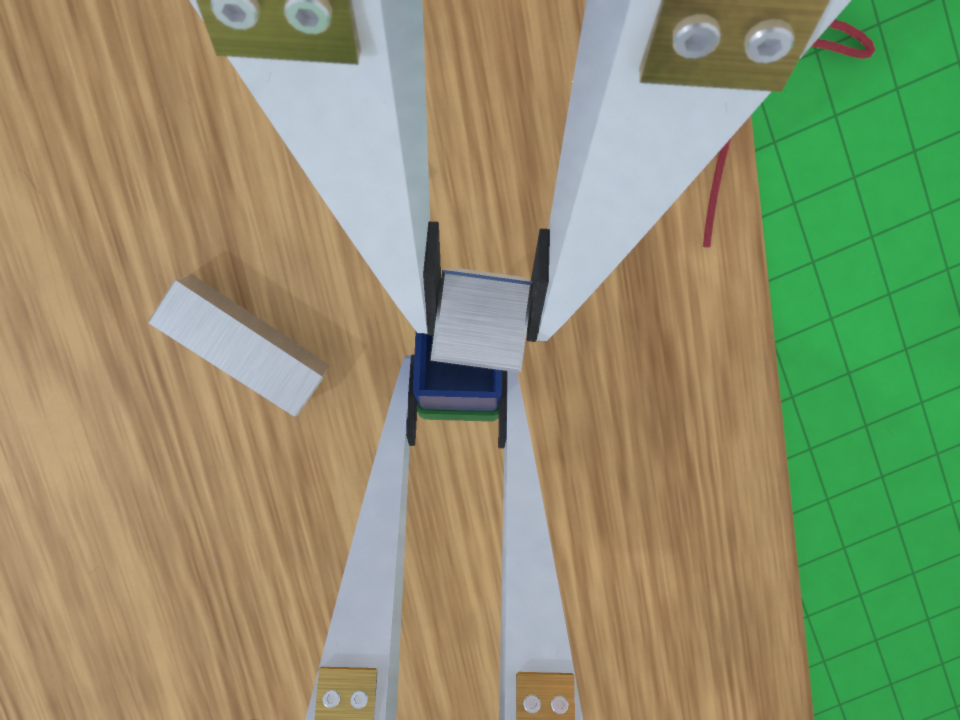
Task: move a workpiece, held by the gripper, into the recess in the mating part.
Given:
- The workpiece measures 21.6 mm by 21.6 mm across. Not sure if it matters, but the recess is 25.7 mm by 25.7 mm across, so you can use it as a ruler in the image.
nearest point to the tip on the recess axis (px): [457, 344]
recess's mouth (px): [458, 353]

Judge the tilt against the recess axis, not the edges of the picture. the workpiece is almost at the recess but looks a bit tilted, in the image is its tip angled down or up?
its tip is angled up.

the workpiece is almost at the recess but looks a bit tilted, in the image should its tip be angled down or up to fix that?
its tip should be angled down.

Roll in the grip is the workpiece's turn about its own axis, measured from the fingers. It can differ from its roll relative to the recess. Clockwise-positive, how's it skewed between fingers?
+4°

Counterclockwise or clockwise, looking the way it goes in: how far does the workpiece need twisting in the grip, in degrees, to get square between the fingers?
counterclockwise, 4 degrees
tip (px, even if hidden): [484, 305]
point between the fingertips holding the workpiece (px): [483, 314]

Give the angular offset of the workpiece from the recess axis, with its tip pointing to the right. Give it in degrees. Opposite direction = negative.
2

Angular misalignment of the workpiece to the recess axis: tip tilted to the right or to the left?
right
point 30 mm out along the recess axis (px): [457, 331]

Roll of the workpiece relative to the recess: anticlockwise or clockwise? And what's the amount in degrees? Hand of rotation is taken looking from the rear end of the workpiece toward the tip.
clockwise, 6°

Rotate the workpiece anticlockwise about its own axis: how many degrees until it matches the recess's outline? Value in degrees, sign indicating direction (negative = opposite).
6
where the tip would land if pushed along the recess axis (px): [483, 316]

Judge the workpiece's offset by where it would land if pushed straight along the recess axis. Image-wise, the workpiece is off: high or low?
High

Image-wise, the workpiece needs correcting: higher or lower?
Lower

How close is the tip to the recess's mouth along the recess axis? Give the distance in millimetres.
Hard to tell when looking along the axis: roughly 5 to 33 mm. A side view would settle it.
